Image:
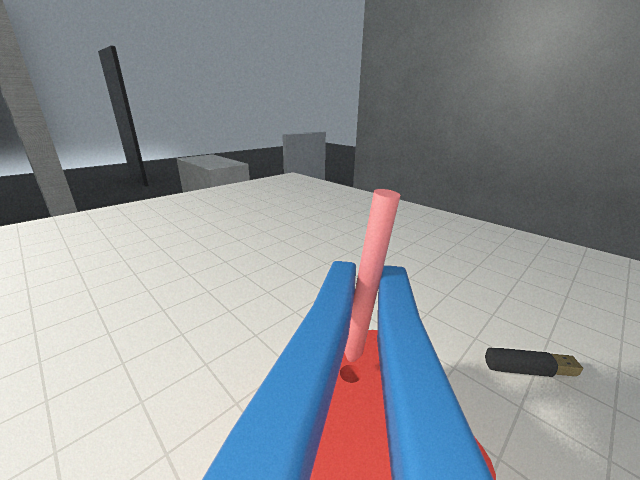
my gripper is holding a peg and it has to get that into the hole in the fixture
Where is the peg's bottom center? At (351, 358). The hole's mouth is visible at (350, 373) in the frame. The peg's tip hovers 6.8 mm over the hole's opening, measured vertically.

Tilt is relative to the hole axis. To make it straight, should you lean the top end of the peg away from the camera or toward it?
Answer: away
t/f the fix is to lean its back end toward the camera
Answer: false
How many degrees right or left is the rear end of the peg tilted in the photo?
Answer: 5.2° right.
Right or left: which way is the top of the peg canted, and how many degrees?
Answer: Right, 5.2 degrees
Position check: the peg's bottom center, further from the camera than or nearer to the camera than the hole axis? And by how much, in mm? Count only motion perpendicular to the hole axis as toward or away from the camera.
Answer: Further, 1 mm
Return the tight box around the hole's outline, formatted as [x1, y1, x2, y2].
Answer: [339, 364, 361, 382]
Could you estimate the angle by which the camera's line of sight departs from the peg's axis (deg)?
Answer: 41.9°
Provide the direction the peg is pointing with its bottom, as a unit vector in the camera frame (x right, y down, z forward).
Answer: [-0.10, 0.88, 0.46]
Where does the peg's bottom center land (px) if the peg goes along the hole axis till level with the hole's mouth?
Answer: (350, 371)
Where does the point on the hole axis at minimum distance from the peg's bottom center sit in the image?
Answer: (351, 360)
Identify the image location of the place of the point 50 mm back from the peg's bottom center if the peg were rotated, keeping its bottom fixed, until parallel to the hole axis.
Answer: (361, 233)
